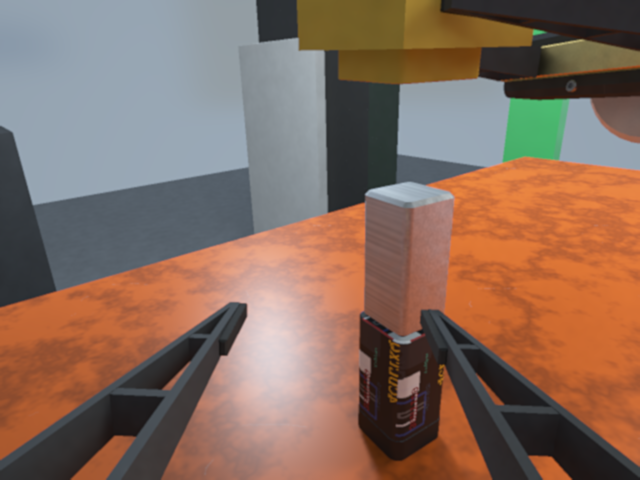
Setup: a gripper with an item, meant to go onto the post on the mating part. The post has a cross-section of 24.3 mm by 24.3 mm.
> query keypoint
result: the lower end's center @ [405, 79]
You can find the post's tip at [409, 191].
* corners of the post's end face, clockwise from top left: [368, 190], [409, 181], [452, 192], [408, 202]
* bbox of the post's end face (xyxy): [368, 181, 452, 202]
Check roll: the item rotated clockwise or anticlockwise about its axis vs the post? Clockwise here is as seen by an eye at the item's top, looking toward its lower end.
clockwise
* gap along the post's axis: 38.3 mm
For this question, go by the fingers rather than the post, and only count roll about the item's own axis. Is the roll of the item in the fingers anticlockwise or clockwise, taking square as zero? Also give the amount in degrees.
anticlockwise, 10.9 degrees
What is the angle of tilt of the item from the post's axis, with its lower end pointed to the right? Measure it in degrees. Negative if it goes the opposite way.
-0.9
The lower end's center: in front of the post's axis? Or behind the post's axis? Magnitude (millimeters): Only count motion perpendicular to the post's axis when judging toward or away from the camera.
behind, 4.8 mm
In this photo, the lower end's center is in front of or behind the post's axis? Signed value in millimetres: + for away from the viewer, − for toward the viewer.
4.8
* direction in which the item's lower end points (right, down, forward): [0.02, 0.91, 0.40]
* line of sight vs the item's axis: 86.5 degrees
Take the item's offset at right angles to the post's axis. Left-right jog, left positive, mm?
-3.0 mm
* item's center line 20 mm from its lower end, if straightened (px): [408, 13]
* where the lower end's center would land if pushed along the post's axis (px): [401, 187]
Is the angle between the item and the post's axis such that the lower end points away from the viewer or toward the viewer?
away
